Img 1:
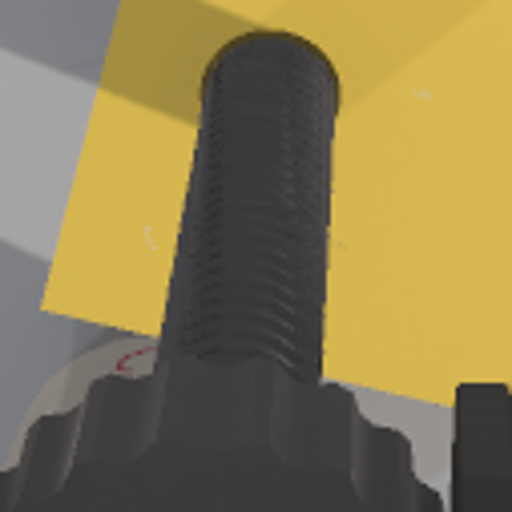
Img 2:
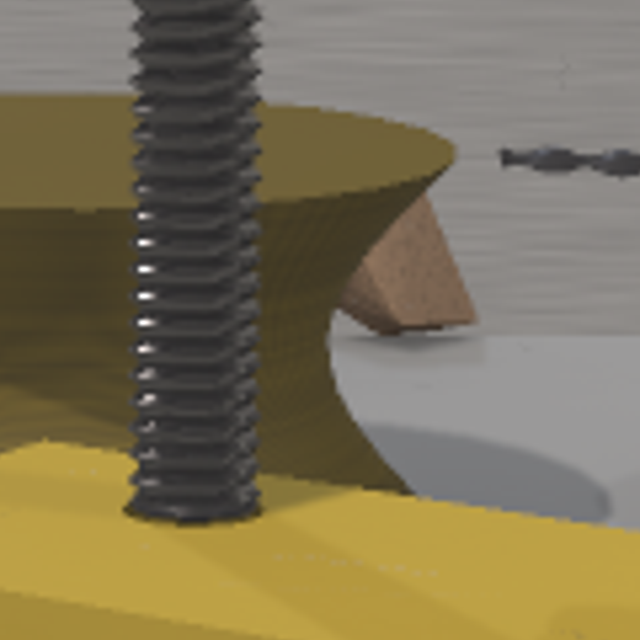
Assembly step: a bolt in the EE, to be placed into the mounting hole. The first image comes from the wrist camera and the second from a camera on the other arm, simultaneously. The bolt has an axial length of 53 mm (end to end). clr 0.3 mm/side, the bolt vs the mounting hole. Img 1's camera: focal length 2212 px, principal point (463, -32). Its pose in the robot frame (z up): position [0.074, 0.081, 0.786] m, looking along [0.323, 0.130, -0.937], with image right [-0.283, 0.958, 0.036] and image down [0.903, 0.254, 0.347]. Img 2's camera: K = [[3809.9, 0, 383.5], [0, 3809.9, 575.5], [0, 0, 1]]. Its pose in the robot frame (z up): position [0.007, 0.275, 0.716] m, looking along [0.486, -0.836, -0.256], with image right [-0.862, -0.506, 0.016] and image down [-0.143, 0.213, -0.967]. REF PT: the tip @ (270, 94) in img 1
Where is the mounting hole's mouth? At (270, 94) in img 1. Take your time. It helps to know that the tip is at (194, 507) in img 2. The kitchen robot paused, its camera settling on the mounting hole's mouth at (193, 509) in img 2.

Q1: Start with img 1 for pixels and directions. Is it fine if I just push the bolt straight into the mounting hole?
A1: Yes. It's lined up and straight, so push it straight in.
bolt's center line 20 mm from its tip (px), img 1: (253, 247)
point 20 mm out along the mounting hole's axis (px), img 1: (253, 247)
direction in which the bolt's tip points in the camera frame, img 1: [-0.04, -0.35, 0.94]
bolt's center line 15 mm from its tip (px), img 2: (195, 259)
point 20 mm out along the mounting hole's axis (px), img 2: (194, 177)
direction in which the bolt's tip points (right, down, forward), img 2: [-0.02, 0.97, 0.26]
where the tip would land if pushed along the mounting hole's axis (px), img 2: (194, 509)
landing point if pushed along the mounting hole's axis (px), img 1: (270, 93)
